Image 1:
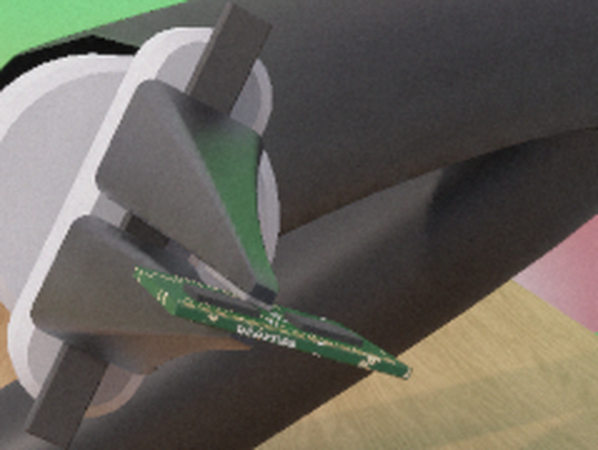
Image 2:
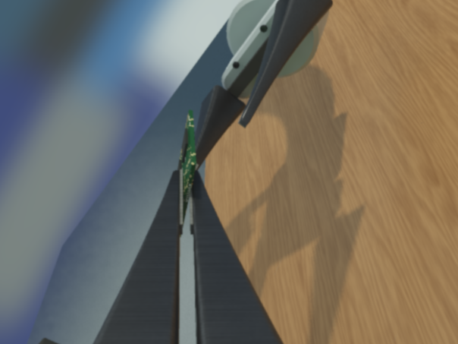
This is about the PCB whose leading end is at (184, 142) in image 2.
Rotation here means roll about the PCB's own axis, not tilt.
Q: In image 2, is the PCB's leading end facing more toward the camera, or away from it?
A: Away
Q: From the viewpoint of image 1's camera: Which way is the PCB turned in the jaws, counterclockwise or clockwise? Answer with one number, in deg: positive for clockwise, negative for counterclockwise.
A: -10
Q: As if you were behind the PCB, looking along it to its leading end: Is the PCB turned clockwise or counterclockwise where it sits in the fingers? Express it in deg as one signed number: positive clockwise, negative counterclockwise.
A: 10
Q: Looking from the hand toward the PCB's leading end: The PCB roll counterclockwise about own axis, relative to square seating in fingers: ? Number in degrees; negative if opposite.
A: -10
